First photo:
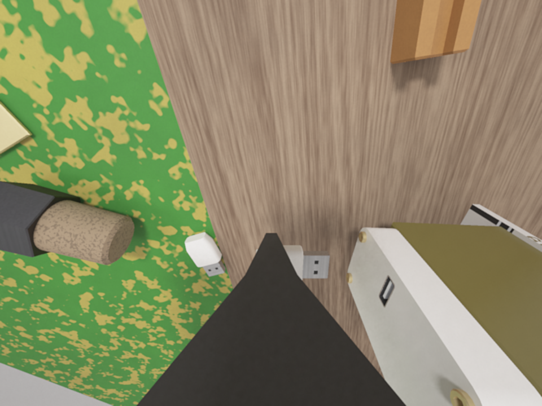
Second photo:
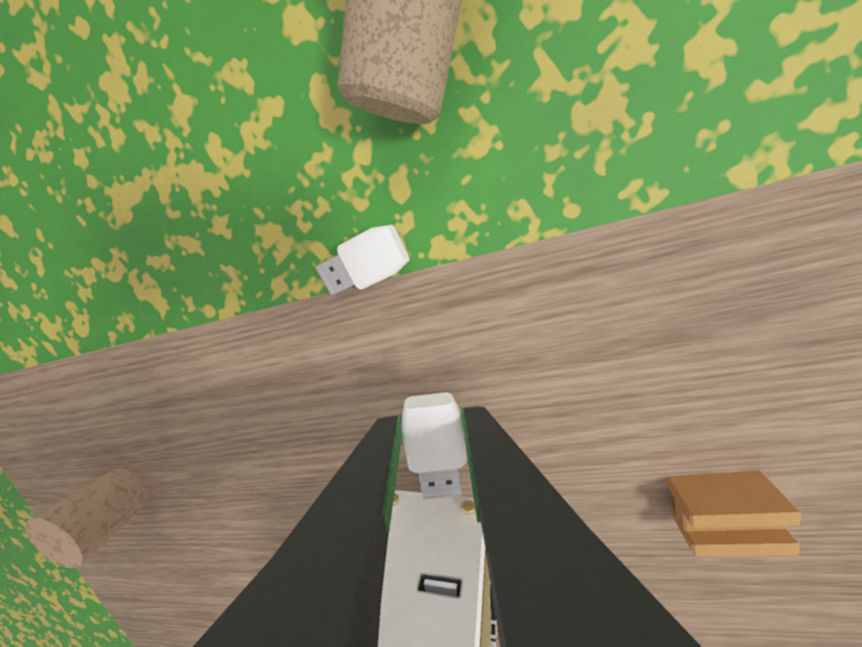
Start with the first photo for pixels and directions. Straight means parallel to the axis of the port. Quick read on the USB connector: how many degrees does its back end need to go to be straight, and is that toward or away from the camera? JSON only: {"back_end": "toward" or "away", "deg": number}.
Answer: {"back_end": "toward", "deg": 2.0}
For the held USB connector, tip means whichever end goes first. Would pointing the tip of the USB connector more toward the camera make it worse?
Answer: Yes
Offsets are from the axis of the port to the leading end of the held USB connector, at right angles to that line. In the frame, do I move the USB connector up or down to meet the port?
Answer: down
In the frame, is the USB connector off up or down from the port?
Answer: up
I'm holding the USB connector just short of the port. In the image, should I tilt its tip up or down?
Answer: Down
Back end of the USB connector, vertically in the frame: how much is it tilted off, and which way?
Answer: 1.9°, down
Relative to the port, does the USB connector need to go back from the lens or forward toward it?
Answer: Forward toward the lens, 9.5 mm.
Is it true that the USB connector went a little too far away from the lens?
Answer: Yes
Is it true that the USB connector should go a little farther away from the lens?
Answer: No
